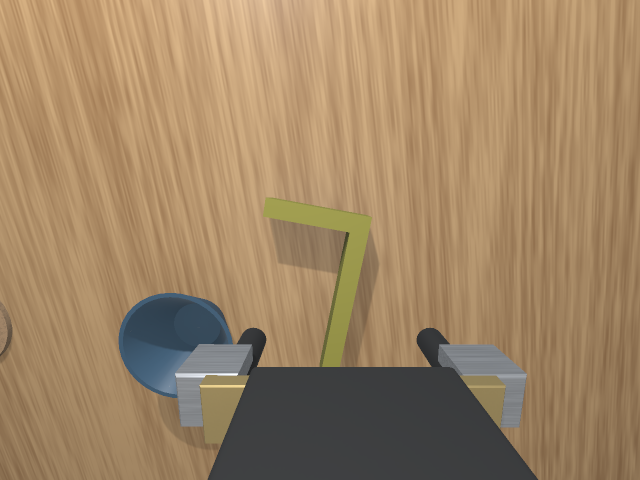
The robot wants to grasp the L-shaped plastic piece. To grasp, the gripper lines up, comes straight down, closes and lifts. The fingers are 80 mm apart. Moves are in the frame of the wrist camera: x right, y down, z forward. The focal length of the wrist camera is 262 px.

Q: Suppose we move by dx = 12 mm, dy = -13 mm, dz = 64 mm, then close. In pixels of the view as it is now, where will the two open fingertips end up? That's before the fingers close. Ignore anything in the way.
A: (299, 290) and (401, 290)

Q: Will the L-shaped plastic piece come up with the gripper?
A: No

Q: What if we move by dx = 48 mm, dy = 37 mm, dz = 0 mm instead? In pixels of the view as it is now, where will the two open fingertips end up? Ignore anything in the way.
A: (355, 405) and (504, 406)

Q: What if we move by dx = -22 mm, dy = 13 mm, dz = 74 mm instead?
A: (259, 320) and (356, 320)
